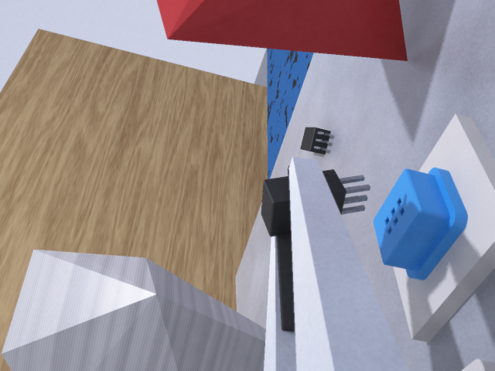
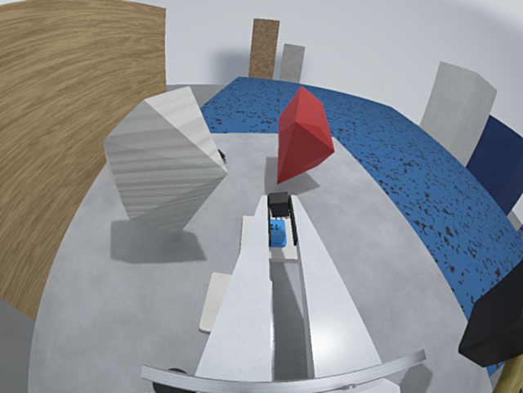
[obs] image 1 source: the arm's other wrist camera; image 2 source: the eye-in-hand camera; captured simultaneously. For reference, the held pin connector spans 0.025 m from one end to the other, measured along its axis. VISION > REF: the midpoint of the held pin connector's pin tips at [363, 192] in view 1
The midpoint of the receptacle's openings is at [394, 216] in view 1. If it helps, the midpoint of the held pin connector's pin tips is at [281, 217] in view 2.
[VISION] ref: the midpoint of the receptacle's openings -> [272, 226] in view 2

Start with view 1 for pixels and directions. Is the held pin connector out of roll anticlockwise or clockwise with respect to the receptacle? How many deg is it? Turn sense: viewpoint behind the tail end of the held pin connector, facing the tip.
0°

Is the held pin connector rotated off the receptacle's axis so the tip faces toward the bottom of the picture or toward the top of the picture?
Up

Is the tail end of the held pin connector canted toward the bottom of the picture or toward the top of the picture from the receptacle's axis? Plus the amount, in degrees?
Down, 21°

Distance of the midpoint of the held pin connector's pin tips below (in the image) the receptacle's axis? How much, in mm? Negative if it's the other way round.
-4.1

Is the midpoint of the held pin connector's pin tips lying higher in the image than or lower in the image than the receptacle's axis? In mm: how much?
Higher, 4.1 mm

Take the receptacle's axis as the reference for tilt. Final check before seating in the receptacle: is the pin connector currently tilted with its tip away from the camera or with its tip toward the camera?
It is tilted with its tip 3° away from the camera.

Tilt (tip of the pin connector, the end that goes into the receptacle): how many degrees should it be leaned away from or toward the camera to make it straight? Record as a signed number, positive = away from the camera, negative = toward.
-3°

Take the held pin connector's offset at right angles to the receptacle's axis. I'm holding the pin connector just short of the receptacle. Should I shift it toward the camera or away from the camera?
I should shift it away from the camera.

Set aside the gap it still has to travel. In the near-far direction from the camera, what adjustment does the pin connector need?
Move it farther from the camera.
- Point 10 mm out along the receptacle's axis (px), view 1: [358, 208]
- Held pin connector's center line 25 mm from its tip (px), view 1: [267, 208]
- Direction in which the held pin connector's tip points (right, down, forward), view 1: [0.97, -0.15, 0.21]
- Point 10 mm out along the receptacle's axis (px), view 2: [273, 217]
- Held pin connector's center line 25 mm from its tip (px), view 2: [278, 197]
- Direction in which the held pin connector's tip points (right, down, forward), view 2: [0.15, 0.56, 0.82]
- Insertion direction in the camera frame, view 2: [-0.10, 0.76, 0.65]
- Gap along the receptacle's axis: 10.7 mm
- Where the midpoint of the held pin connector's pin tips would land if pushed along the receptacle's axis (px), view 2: [278, 227]
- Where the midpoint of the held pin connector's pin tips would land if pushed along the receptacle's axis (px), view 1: [403, 201]

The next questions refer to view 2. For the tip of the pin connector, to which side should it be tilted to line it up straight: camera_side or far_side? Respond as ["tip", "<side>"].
["tip", "camera_side"]

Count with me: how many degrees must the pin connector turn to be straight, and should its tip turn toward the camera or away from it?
18 degrees, toward the camera.
